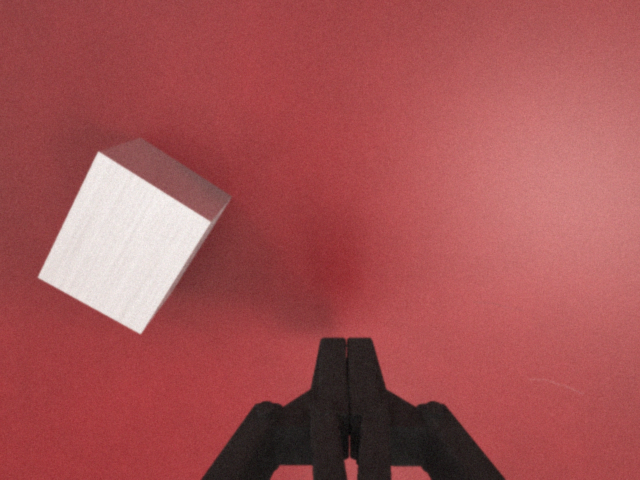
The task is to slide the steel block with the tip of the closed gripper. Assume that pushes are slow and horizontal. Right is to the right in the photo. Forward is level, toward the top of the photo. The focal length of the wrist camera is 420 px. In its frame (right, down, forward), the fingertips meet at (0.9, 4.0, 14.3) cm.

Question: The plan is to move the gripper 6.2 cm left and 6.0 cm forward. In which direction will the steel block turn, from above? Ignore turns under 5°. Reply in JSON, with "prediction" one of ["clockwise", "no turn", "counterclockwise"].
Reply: {"prediction": "counterclockwise"}
